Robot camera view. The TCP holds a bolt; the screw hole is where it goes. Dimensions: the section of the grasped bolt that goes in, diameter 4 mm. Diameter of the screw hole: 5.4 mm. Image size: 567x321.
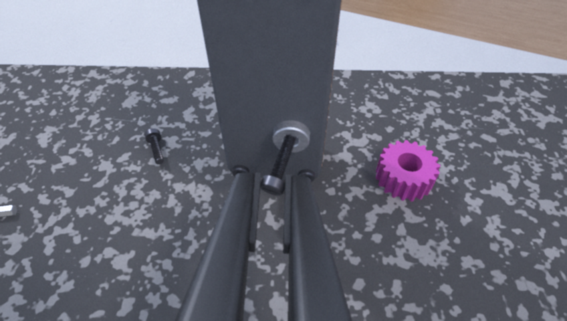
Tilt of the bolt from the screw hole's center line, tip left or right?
right
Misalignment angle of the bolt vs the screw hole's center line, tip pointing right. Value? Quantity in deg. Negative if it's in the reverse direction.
13
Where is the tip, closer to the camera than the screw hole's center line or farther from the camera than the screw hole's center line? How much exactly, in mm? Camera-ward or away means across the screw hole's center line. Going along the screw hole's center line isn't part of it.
4 mm closer
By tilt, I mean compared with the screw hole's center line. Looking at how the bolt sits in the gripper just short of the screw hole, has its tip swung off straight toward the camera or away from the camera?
Its tip has swung 16° toward the camera.
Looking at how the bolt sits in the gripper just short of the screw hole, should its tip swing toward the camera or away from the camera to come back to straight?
Its tip should swing 16° away from the camera.
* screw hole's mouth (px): (290, 141)
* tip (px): (291, 137)
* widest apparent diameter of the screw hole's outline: 16 px
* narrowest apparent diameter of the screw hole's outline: 11 px
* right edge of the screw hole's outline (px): (298, 142)
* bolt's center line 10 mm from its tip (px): (280, 163)
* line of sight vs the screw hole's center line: 48°
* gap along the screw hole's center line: 2 mm
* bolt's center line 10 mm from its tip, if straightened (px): (288, 161)
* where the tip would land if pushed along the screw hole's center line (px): (291, 133)
